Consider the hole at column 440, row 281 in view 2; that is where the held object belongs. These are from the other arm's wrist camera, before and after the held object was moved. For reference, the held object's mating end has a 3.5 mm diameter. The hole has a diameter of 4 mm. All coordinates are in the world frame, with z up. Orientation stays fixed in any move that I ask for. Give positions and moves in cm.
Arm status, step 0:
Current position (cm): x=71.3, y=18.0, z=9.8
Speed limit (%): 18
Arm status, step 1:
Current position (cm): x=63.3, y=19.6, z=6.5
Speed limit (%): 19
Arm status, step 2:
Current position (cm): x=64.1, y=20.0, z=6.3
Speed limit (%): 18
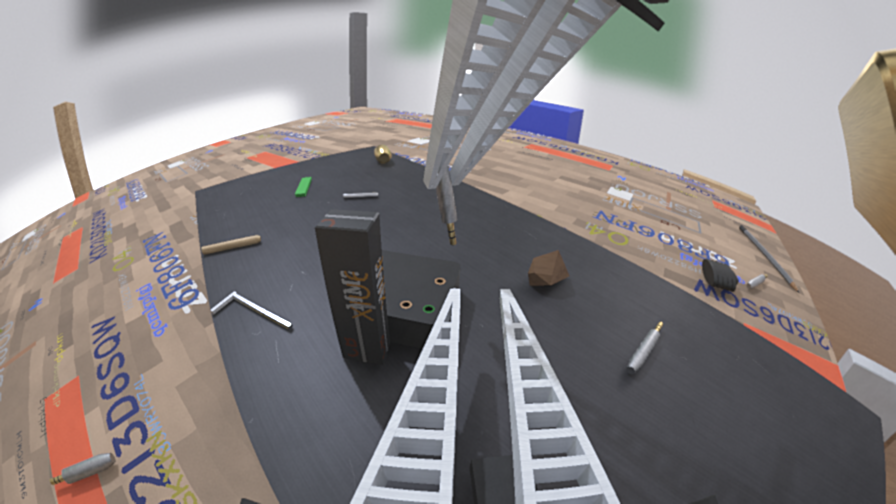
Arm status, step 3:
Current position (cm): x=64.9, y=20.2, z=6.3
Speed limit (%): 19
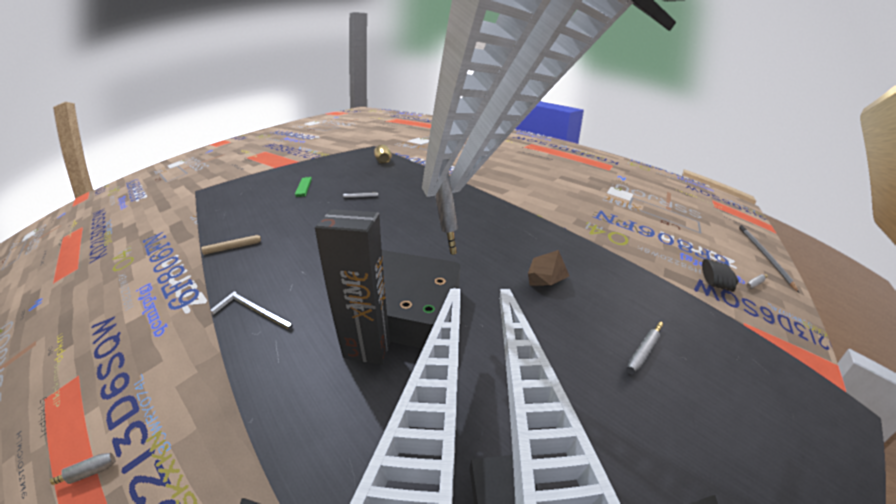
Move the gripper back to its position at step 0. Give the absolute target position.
x=71.3, y=18.0, z=9.8
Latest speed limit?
19%
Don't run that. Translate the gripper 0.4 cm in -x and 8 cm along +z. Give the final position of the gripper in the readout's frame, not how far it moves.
x=64.5, y=20.2, z=14.3
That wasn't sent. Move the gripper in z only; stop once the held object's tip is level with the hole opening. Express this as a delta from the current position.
x=0.0, y=0.0, z=-2.4
